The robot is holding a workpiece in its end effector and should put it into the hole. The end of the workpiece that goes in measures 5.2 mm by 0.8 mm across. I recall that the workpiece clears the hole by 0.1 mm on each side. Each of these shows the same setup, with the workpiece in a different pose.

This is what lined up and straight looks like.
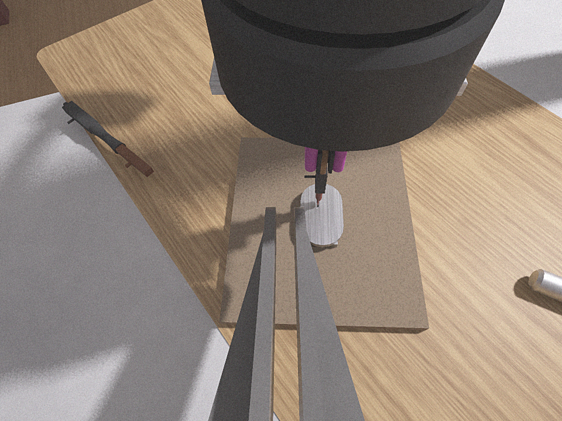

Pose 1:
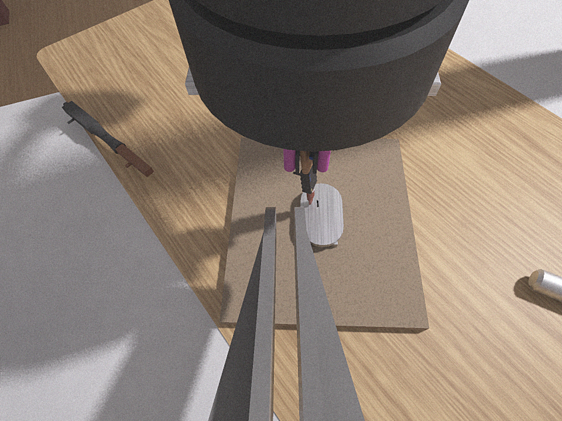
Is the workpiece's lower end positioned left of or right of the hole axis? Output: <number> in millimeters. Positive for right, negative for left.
-3.9

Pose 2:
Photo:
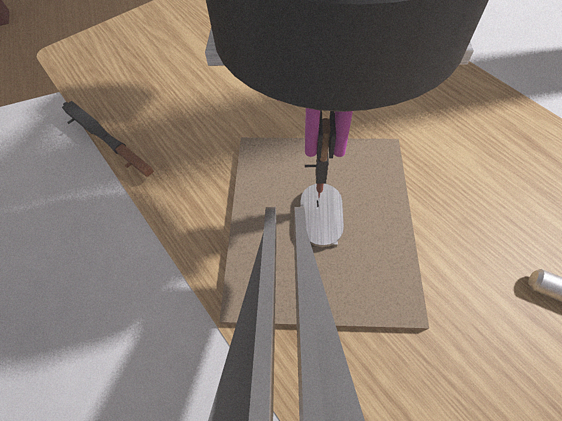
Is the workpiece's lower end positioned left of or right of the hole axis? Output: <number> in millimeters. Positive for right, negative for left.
0.1
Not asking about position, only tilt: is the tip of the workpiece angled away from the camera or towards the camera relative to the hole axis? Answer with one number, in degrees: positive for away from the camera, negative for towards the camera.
-3.2

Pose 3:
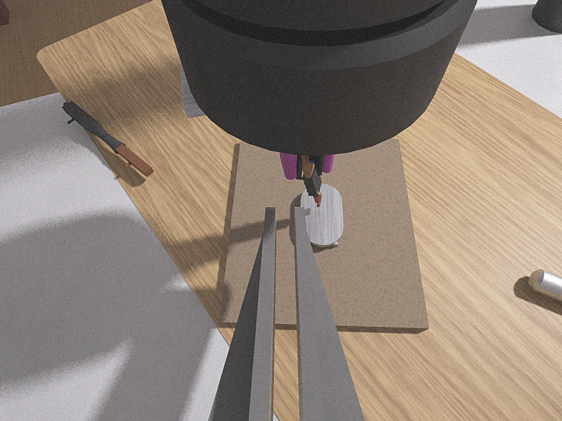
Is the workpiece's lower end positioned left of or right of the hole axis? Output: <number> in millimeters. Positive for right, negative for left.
1.3
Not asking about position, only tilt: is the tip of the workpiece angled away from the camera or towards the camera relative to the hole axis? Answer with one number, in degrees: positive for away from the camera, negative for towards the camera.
3.2
